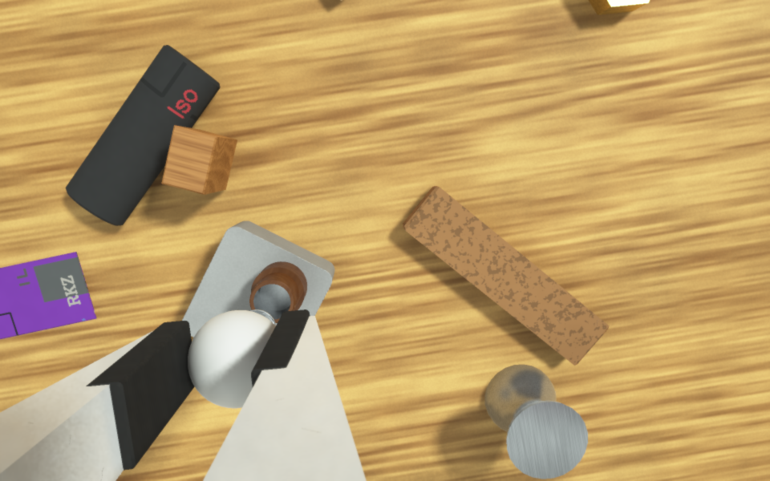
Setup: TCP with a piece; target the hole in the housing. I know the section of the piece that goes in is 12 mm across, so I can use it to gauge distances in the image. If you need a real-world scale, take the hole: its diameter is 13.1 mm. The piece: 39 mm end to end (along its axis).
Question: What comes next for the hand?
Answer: It's lined up and straight, so slide it straight in.
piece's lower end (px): (257, 327)
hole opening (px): (272, 301)
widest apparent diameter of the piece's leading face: 38 px
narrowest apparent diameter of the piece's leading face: 36 px
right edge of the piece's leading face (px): (276, 327)
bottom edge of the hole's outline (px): (272, 319)
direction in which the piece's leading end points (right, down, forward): [-0.04, -0.15, 0.99]
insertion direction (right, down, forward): [-0.04, -0.15, 0.99]
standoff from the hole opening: 29.9 mm
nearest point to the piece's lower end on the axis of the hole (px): (256, 326)
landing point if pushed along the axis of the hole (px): (272, 302)
